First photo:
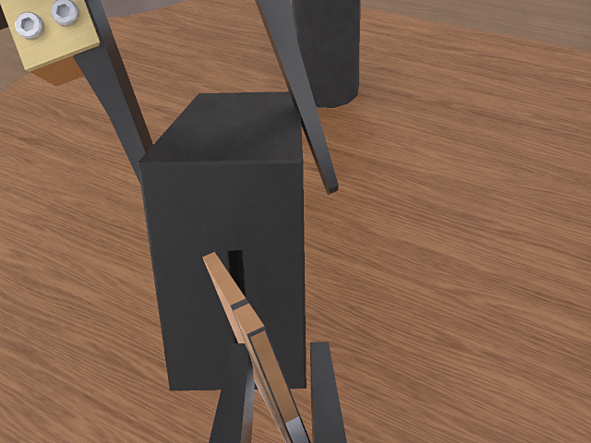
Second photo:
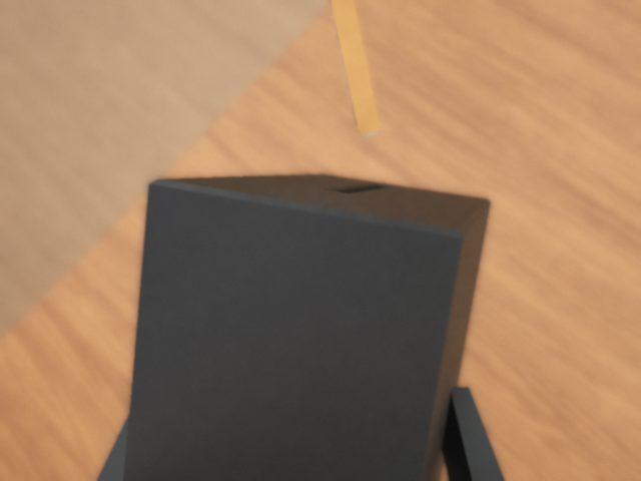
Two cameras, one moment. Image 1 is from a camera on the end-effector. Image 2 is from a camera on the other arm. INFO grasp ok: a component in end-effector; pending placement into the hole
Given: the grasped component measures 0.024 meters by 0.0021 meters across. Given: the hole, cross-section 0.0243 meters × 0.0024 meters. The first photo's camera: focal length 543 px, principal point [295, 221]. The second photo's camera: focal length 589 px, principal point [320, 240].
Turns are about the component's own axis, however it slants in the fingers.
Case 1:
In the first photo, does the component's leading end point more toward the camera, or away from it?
away
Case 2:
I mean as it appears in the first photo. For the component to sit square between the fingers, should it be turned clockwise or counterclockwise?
clockwise
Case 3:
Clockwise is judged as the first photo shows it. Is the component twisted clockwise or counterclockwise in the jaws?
counterclockwise
